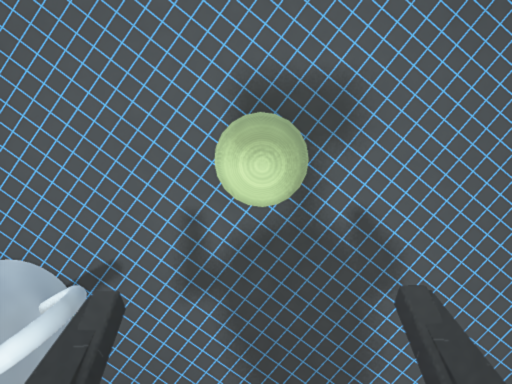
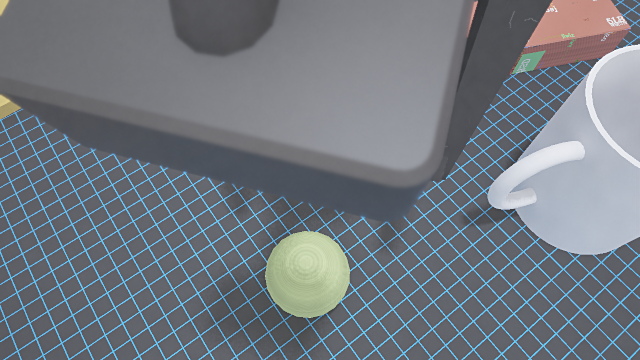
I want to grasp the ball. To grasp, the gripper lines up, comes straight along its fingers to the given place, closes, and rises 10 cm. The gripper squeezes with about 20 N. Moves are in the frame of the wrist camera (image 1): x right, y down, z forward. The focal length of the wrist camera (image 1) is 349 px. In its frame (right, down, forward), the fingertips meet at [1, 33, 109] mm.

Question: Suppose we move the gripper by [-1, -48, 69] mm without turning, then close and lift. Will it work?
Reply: Yes

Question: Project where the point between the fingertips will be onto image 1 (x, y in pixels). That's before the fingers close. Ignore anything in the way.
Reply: [255, 161]
